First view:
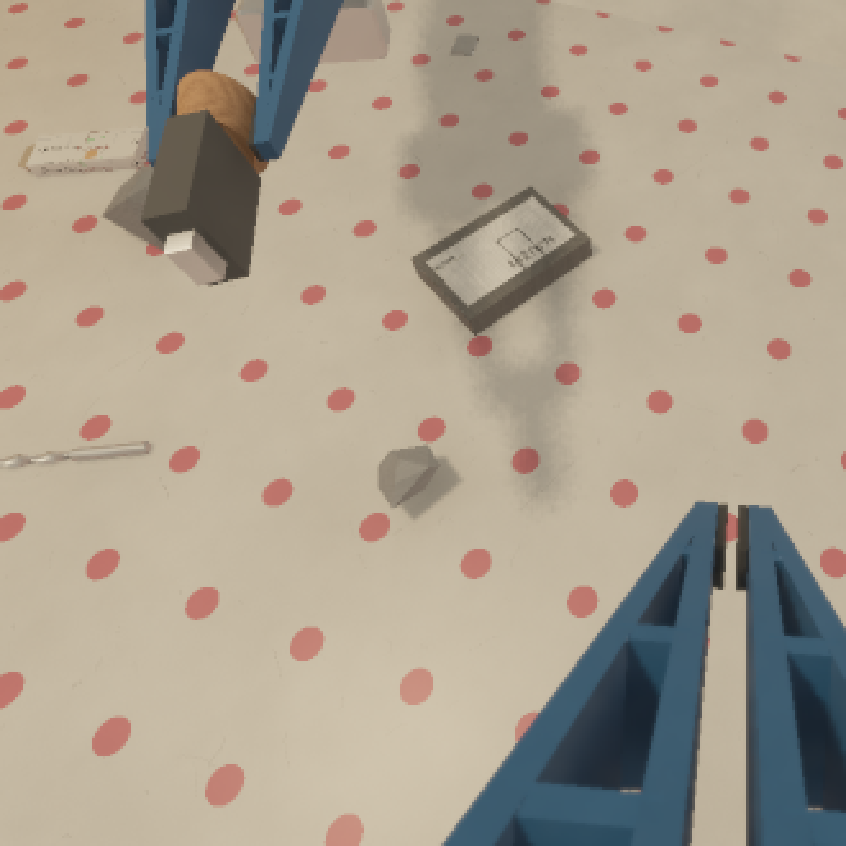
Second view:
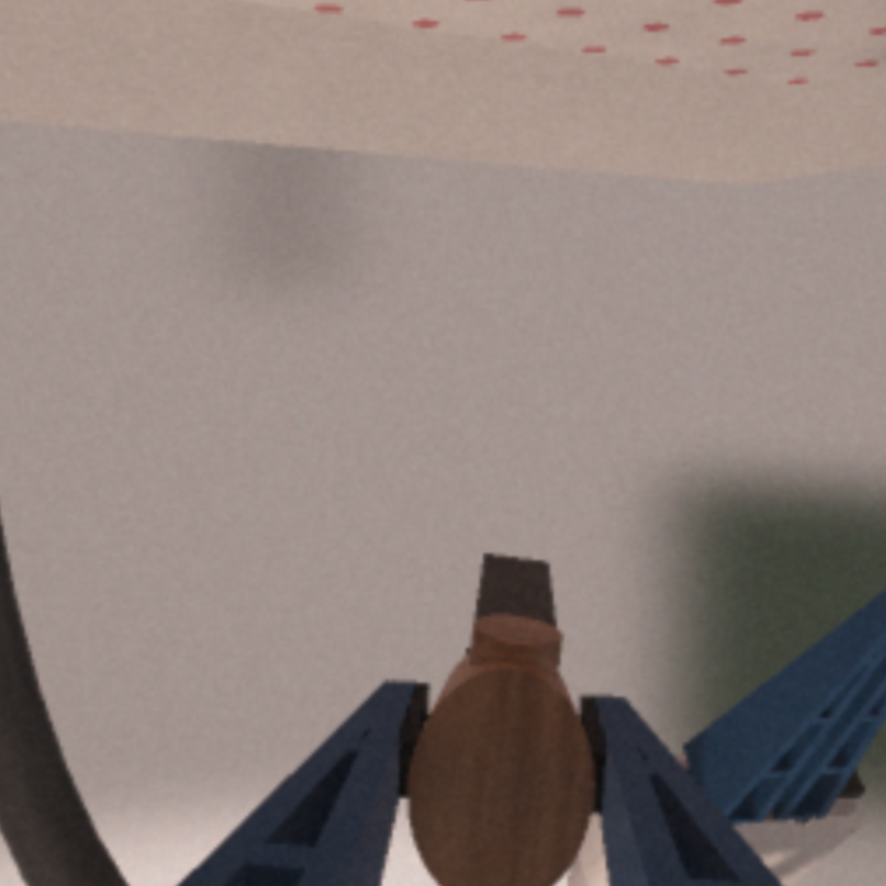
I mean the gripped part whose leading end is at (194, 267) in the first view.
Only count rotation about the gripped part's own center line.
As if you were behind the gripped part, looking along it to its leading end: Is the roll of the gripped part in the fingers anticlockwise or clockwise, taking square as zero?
clockwise
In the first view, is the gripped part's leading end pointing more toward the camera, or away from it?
toward
